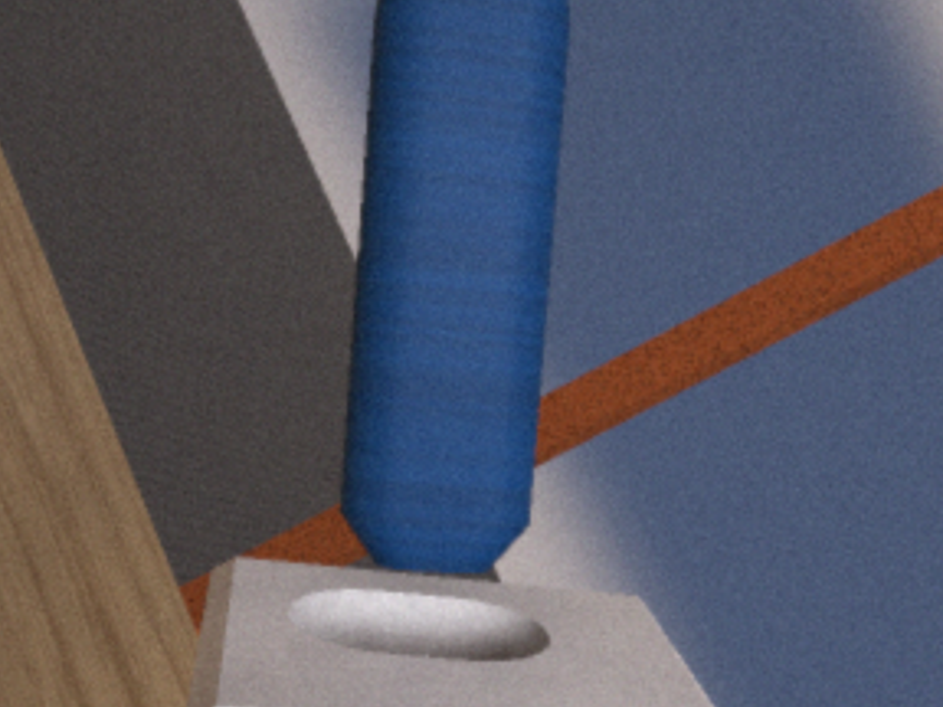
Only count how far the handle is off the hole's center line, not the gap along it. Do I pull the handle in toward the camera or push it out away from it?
Pull it in toward the camera, 5.7 mm.
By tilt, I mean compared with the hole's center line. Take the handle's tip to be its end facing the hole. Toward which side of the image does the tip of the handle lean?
Right
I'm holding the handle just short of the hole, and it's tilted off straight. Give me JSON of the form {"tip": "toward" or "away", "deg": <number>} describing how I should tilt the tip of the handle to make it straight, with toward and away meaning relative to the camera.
{"tip": "away", "deg": 9}
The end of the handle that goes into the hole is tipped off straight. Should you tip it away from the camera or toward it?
away
